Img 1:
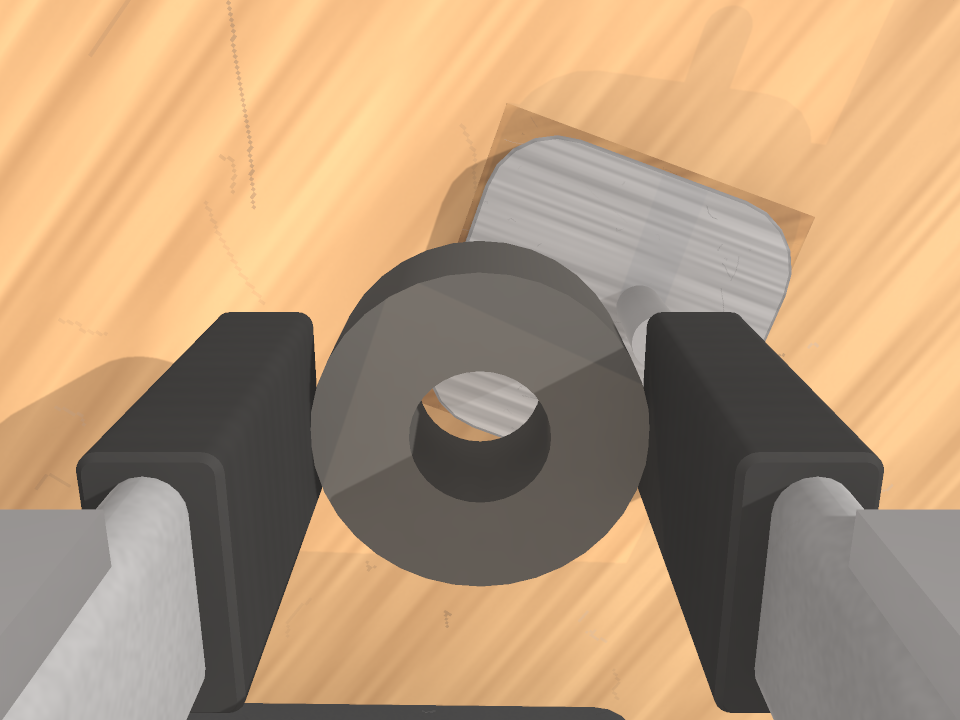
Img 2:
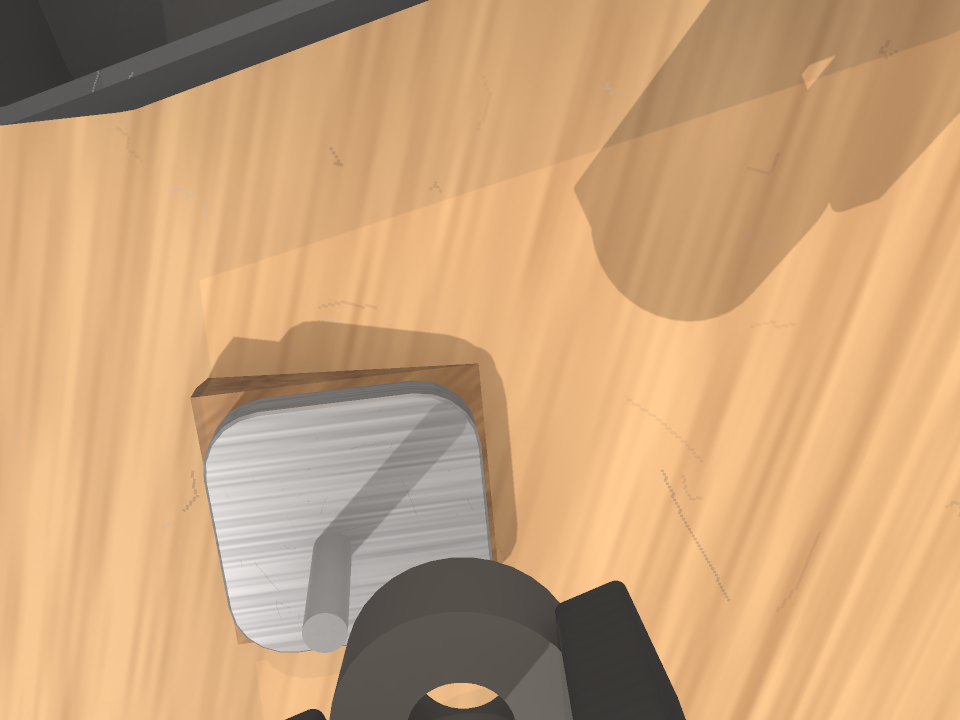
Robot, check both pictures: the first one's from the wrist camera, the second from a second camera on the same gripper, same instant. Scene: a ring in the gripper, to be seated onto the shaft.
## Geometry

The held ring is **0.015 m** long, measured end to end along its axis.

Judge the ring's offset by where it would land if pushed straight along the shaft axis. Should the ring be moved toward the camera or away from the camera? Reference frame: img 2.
away from the camera
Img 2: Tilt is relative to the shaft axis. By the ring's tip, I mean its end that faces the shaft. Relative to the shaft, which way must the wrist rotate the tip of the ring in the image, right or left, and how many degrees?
Left, 6 degrees
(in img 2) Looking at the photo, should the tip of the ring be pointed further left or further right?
It should be pointed further left.
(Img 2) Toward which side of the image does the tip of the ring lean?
Right
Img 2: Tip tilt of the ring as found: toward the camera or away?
As found, the tip is tilted 3° away from the camera.
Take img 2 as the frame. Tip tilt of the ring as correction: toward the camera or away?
As correction, the tip should be tilted 3° toward the camera.
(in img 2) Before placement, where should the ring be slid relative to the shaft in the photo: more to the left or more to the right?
It should be slid more to the left.
